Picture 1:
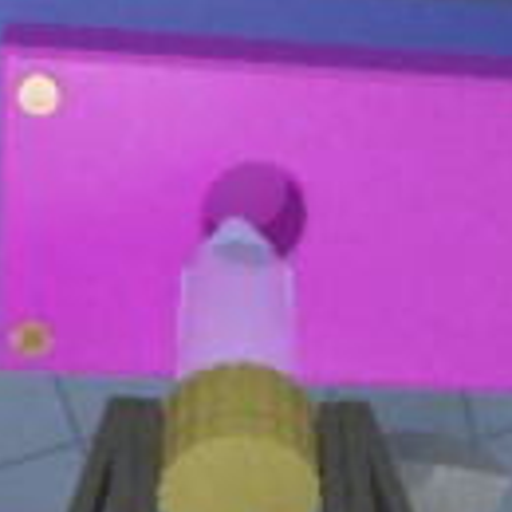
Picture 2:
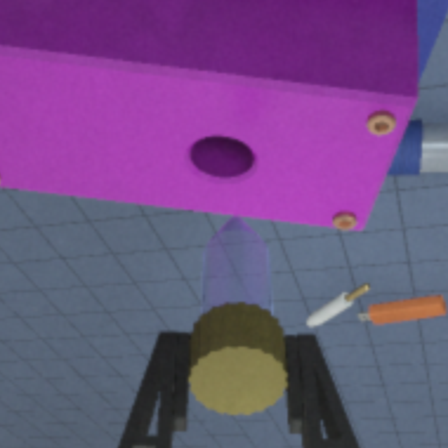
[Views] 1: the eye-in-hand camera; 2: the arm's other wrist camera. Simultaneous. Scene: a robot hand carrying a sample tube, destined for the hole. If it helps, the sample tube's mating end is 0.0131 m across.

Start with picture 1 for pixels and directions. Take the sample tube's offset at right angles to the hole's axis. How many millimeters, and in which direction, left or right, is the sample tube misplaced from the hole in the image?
4 mm, left
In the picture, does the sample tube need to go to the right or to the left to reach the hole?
It needs to go to the right.
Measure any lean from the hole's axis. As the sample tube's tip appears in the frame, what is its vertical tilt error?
Tip tilted up
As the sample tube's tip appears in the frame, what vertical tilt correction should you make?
Tip tilted down
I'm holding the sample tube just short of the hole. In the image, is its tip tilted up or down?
Up
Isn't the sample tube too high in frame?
Yes
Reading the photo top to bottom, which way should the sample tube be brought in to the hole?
Toward the bottom
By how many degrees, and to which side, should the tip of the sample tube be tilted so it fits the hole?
5° to the left
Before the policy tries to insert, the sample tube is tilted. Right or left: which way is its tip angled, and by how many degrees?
Right, 5 degrees
